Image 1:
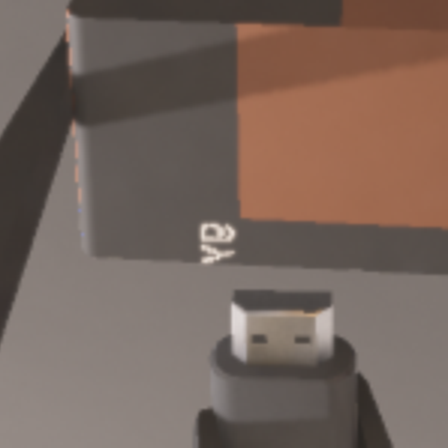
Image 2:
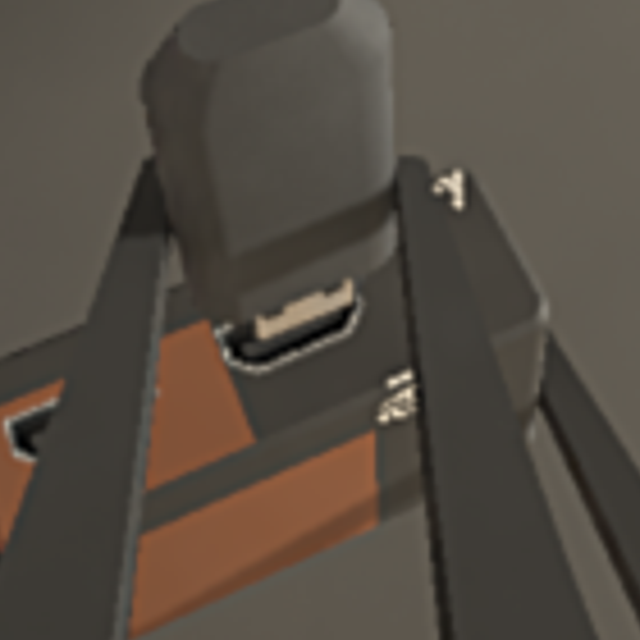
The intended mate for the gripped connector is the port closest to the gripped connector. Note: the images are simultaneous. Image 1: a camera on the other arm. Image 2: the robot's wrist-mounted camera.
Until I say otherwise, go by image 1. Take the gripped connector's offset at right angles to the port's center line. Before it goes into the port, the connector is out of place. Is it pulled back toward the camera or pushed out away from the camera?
Pulled back
